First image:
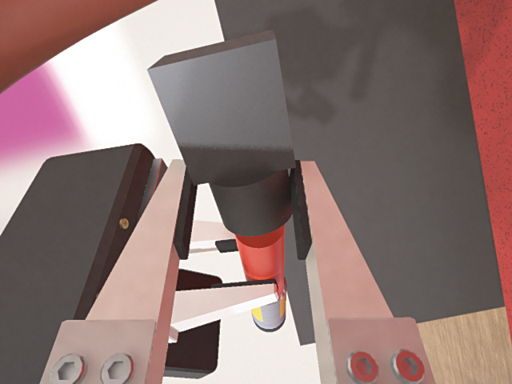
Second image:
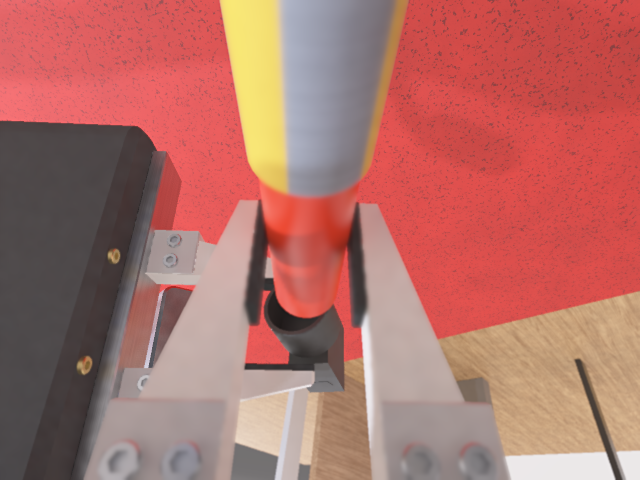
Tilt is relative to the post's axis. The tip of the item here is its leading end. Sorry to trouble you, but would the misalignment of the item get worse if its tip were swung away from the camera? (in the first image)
No

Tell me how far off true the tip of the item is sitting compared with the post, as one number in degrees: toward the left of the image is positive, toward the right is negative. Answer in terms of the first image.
-6.8°

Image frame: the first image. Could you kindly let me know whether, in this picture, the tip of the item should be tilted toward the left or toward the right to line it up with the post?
The tip should be tilted toward the left.

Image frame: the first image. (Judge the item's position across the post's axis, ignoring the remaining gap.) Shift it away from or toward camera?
Away
